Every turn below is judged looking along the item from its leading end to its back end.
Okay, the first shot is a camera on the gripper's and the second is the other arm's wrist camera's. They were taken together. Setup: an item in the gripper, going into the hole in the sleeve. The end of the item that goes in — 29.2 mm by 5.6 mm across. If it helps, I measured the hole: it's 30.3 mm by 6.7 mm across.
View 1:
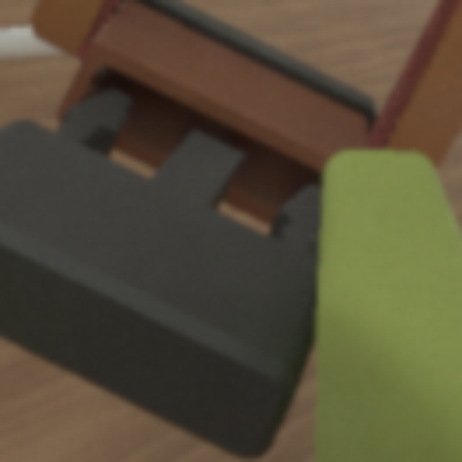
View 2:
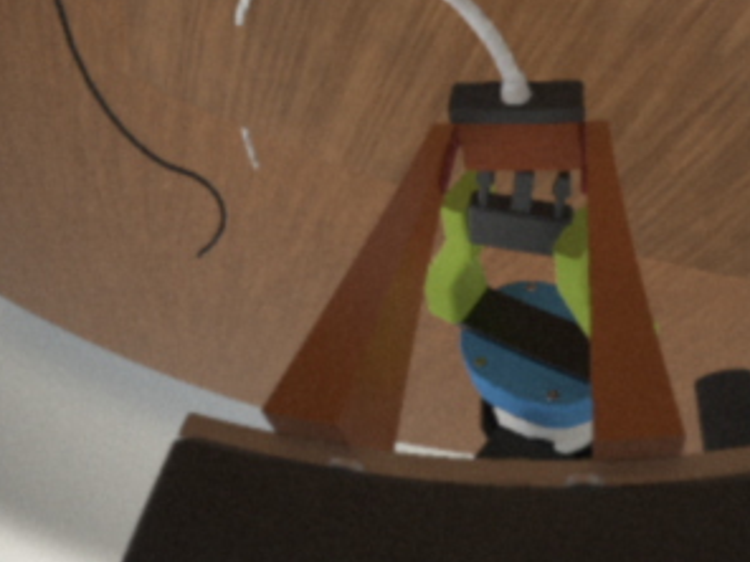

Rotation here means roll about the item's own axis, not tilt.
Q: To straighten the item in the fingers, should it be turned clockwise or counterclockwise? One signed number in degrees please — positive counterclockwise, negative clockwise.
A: -22

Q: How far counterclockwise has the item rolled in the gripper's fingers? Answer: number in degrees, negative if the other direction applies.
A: +22
